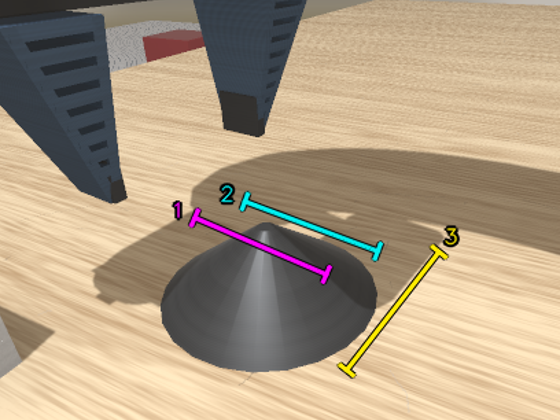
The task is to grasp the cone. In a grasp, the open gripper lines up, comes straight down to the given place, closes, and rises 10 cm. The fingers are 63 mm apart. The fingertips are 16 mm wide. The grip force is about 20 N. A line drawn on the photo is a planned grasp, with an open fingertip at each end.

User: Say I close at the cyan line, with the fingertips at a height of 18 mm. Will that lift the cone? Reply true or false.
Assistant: false
